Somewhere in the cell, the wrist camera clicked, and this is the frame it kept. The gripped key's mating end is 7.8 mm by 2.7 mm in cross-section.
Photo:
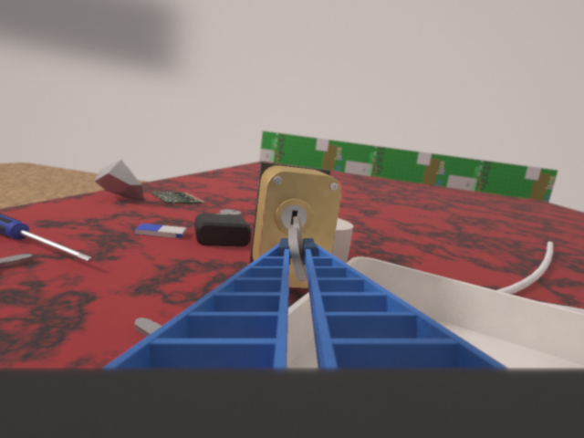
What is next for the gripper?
Tilt the gripped key's tail end 10 deg right and 15 deg up in the image, pivoting on its tip. Twist it 22 deg clockwise, as seen from its tail end. Shift the gripped key 1.4 mm down in the image. Then push it straight in.
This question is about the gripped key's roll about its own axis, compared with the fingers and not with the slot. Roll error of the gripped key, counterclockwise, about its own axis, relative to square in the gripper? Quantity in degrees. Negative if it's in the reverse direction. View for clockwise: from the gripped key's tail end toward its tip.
13
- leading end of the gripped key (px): [297, 218]
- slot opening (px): [294, 217]
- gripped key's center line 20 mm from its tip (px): [297, 239]
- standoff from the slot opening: 7.4 mm
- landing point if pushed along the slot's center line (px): [294, 215]
